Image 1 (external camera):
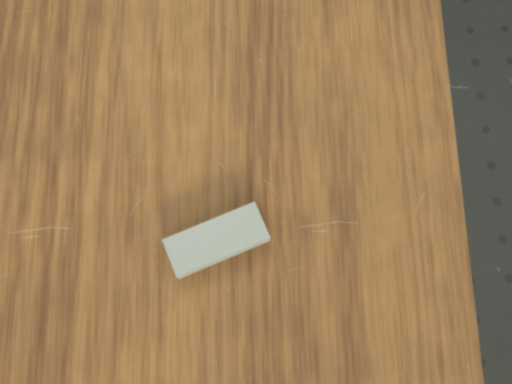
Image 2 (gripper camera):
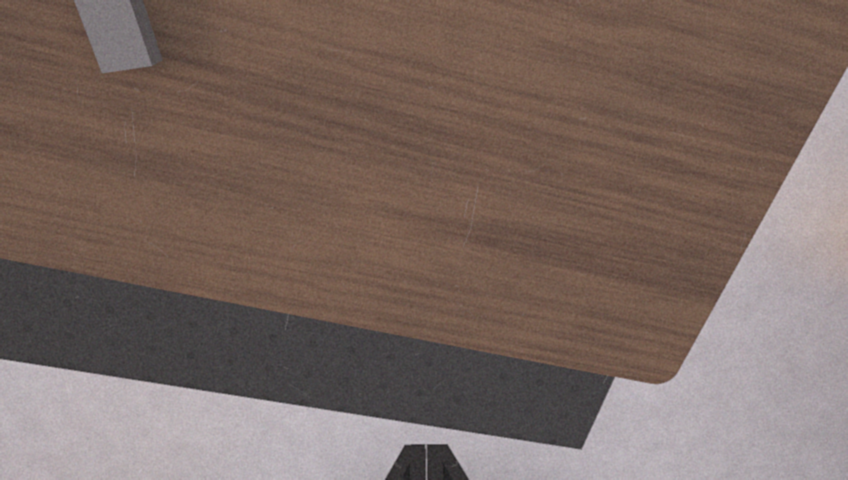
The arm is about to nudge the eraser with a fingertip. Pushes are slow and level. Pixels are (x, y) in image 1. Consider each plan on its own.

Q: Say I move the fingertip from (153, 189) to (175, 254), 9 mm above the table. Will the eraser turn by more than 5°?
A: Yes.

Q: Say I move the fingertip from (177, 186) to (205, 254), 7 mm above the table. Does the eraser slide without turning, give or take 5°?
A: No

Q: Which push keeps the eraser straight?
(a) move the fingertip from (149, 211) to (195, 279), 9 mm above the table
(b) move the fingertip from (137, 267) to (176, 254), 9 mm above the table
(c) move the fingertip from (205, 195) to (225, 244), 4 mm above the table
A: (b)

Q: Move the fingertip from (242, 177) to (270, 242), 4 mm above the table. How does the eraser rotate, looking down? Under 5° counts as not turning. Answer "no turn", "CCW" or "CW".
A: CW

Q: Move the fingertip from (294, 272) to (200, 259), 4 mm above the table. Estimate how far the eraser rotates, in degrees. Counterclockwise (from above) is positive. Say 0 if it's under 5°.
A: -14

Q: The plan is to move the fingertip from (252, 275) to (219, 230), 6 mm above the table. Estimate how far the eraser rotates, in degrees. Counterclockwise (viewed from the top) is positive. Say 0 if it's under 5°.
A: 32

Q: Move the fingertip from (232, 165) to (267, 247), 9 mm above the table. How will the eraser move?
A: It slides, and turns clockwise by about 45° (seen from above).

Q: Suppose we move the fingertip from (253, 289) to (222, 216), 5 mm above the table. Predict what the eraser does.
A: It slides, and turns counterclockwise by about 50° (seen from above).

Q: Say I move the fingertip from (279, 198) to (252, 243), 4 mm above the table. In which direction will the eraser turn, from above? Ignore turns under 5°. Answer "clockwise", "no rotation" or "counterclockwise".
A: clockwise

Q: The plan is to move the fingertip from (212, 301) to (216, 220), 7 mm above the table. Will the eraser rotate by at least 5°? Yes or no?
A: Yes

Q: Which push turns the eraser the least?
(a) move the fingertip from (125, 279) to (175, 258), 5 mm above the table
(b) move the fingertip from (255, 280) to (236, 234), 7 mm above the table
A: (a)
